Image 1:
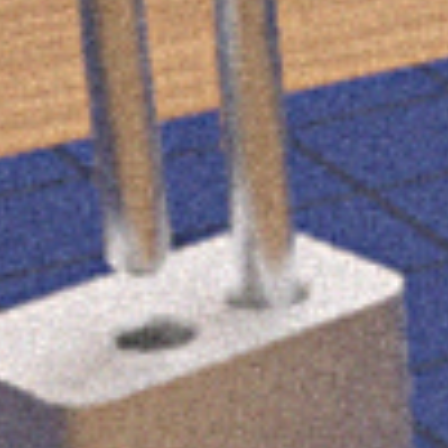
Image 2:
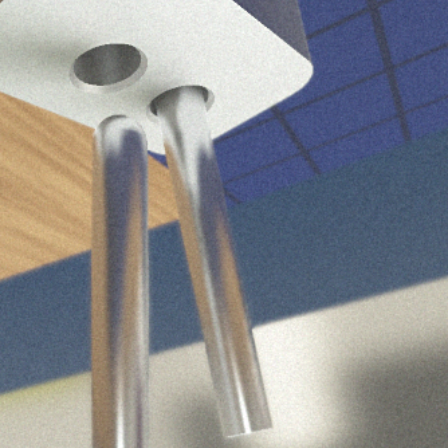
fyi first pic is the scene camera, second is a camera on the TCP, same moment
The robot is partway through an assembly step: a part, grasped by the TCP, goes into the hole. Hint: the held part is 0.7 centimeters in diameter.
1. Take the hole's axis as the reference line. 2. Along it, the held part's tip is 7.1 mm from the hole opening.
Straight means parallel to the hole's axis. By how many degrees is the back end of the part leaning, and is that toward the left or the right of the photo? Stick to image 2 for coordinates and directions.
10.6°, toward the left.
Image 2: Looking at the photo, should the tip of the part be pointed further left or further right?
It should be pointed further left.
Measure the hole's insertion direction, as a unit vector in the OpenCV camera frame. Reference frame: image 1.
[0.07, 0.91, 0.42]
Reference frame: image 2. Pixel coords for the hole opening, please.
(108, 70)
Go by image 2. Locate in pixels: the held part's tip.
(119, 118)
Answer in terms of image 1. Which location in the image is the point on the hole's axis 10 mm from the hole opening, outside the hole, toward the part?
(145, 247)
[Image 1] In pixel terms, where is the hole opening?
(154, 333)
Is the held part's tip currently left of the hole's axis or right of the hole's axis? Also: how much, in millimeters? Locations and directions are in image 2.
0.2 mm right
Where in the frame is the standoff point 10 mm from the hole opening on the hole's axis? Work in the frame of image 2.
(123, 143)
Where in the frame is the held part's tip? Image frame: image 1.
(141, 272)
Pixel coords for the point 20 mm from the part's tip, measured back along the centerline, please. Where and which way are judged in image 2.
(120, 273)
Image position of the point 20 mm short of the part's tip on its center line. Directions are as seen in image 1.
(122, 109)
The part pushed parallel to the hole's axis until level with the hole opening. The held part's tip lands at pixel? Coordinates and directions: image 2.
(109, 66)
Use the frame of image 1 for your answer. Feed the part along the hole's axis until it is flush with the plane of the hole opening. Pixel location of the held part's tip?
(147, 333)
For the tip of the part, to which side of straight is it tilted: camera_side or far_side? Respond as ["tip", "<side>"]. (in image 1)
["tip", "far_side"]
